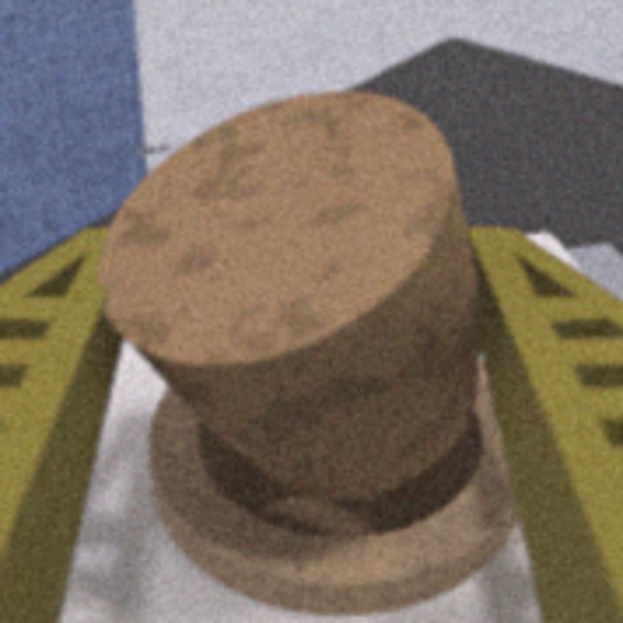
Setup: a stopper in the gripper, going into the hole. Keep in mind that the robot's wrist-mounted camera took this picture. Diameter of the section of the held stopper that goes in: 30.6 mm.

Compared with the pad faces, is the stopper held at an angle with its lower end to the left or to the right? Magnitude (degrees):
20° right
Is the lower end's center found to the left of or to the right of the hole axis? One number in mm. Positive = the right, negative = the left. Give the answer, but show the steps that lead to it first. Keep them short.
Lower end at (360, 393), hole at (340, 428)
Gap along the axis ≈ 5.0 mm
Pushed straight in, it lands at (358, 427)
Its miss has a component of 17.7 px to the right
Scale that way ≈ 9.27 px/mm
Offset = 17.7 / 9.27 = 1.9 mm
Final answer: +1.9
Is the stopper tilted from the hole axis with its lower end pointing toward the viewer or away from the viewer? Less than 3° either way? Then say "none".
Away
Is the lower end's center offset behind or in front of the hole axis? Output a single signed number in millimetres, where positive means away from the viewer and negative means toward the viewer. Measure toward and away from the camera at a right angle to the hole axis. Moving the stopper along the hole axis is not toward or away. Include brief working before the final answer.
Lower end at (360, 393), hole at (340, 428)
Gap along the axis ≈ 5.0 mm
Pushed straight in, it lands at (358, 427)
Its miss has a component of 1.6 px away from the viewer
Scale that way ≈ 6.36 px/mm
Offset = 1.6 / 6.36 = 0.3 mm
Final answer: +0.3
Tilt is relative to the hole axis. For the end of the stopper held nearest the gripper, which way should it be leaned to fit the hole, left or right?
right
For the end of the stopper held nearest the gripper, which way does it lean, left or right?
left
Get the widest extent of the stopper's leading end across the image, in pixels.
241
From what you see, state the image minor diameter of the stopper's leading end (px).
184
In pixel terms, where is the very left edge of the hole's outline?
(198, 420)
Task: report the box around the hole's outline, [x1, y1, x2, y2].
[197, 340, 482, 537]
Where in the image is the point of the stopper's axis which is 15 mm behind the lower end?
(313, 301)
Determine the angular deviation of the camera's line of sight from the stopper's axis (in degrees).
40
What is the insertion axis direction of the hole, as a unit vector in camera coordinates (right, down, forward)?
[0.00, 0.84, 0.54]
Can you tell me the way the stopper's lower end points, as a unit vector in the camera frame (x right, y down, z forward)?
[0.33, 0.68, 0.65]
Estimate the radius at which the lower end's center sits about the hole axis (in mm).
1.9
